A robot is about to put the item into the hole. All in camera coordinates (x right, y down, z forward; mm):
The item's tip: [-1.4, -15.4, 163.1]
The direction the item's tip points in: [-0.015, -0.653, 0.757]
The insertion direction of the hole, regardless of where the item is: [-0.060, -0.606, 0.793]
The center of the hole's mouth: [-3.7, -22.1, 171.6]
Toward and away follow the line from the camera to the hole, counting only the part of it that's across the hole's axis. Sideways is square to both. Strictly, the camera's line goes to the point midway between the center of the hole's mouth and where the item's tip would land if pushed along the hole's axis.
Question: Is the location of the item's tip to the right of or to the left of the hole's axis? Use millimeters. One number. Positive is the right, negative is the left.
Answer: 1.6
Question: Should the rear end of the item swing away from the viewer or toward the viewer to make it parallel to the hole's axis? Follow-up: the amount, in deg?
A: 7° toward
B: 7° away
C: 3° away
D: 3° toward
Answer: D
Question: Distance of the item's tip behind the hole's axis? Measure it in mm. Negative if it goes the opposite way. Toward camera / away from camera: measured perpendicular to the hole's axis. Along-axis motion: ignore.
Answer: 0.3
